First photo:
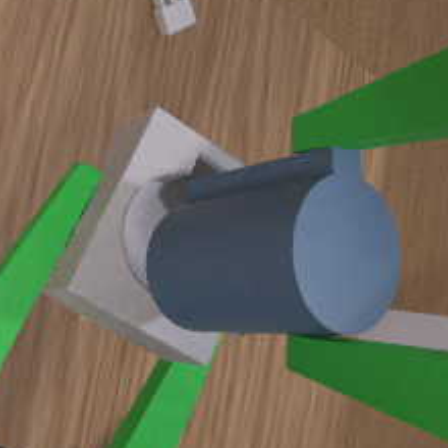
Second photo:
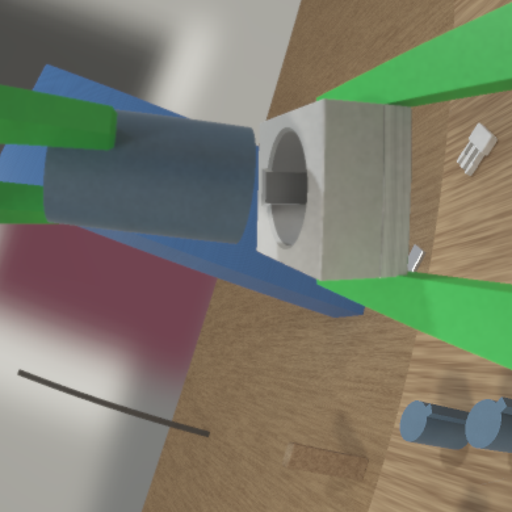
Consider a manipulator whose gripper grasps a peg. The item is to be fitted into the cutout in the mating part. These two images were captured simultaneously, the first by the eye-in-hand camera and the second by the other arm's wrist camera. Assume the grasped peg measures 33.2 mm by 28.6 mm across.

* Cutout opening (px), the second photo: (284,188)
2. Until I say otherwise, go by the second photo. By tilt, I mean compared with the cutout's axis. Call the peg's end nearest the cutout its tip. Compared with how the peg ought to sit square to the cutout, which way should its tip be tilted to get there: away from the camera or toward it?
Away from the camera
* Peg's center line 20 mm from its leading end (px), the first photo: (258,262)
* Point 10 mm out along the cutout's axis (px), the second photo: (248,187)
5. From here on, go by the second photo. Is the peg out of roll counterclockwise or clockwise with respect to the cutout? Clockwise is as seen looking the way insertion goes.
Counterclockwise
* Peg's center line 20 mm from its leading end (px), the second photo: (159,175)
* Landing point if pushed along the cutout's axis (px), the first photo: (170,269)
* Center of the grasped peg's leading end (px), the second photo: (241,185)
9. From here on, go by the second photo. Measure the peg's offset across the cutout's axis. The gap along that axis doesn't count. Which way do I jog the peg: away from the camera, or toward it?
away
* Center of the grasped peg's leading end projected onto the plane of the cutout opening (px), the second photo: (296,186)
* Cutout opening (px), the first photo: (183,236)
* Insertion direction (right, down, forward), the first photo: [-0.38, 0.06, 0.92]
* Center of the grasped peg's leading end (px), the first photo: (199,267)
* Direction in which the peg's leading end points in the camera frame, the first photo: [-0.49, 0.07, 0.87]
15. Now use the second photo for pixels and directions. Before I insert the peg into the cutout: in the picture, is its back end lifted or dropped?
Lifted
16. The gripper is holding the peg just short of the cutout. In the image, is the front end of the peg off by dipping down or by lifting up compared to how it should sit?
down
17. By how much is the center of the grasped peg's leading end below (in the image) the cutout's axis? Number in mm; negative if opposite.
-0.6
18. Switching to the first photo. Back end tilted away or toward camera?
away
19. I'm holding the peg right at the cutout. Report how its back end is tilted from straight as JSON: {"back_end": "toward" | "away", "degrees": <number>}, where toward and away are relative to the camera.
{"back_end": "away", "degrees": 7}
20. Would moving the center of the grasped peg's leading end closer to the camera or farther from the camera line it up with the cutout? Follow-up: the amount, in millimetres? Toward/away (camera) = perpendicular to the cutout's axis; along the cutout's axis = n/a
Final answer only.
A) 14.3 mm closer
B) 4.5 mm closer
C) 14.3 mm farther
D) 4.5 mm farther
D
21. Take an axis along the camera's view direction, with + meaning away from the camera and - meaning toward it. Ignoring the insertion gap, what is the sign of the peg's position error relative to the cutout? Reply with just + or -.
-
